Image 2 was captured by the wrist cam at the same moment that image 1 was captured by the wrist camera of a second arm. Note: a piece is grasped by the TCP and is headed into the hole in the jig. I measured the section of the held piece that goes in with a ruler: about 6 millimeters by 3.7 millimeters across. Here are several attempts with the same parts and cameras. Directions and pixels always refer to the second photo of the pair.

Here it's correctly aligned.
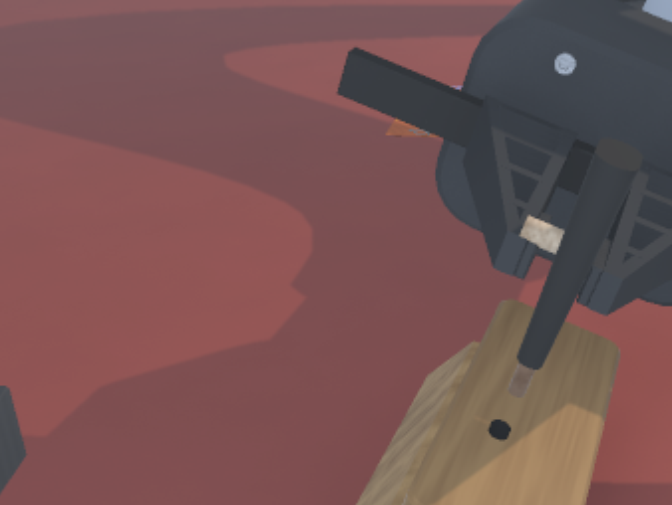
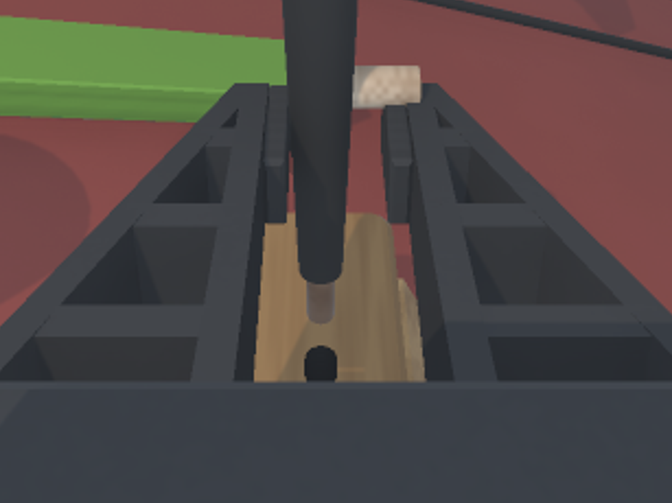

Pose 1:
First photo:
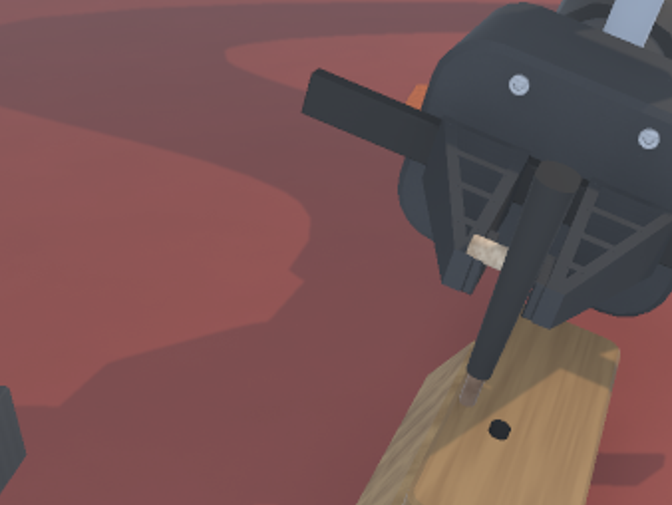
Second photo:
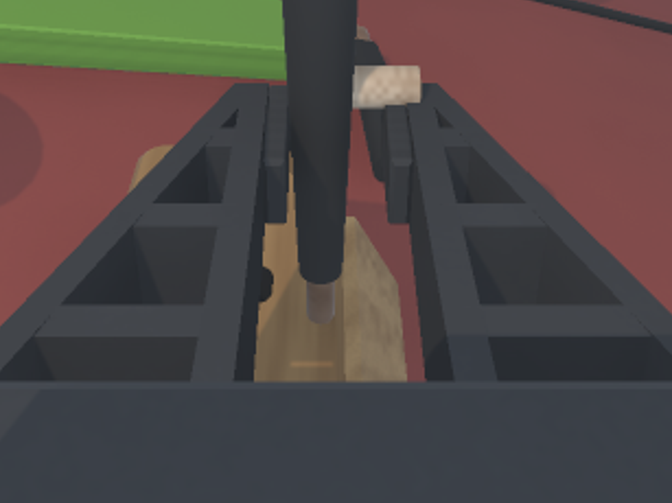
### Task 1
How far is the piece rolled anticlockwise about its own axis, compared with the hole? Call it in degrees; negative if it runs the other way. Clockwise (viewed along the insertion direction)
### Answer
0
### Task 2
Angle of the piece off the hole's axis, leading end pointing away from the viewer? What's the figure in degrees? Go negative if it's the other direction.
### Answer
0
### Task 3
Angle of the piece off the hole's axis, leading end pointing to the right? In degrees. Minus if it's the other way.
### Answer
0
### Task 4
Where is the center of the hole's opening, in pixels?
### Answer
(256, 284)
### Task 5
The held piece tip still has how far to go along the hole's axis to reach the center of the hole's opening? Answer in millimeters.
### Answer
0.8 mm

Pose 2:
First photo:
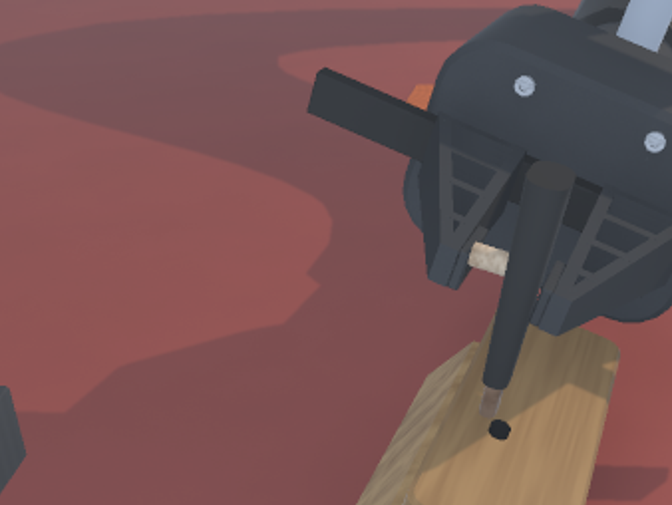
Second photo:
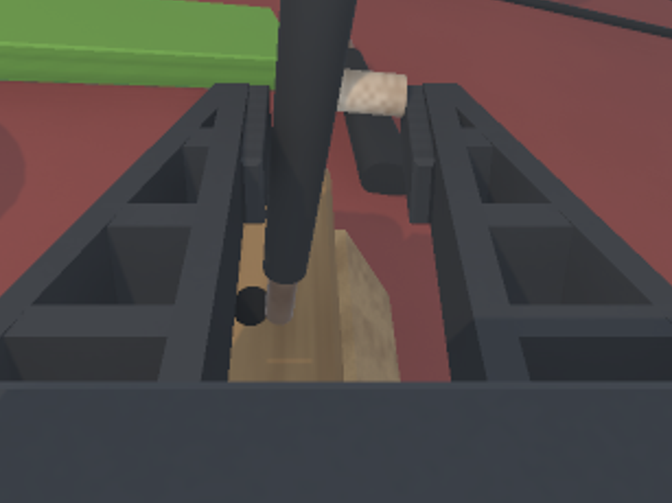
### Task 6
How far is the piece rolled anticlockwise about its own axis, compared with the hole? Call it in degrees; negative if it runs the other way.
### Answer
-2
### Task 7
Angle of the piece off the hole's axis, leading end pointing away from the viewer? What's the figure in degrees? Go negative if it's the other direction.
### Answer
0
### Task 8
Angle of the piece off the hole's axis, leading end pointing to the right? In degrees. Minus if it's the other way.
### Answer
-6
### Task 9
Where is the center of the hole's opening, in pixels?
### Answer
(251, 305)
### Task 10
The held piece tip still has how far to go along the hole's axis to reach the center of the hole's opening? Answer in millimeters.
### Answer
1.9 mm

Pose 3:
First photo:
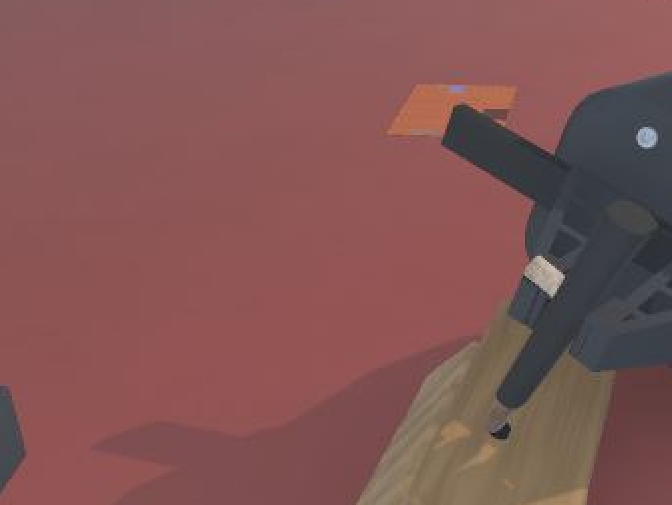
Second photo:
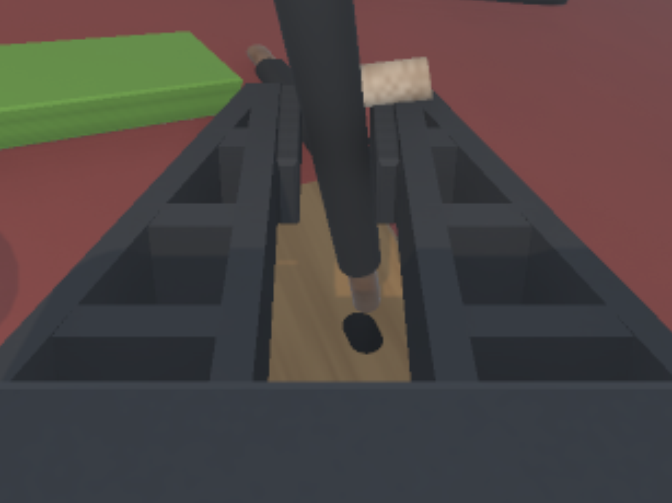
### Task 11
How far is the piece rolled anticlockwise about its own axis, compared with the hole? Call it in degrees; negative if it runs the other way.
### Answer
-19
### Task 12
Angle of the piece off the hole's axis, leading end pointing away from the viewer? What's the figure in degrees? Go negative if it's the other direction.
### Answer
4
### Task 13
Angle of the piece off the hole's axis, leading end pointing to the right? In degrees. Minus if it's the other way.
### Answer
8
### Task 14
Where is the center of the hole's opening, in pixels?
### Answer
(362, 332)
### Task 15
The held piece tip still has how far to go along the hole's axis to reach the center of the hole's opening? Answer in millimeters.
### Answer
2.8 mm
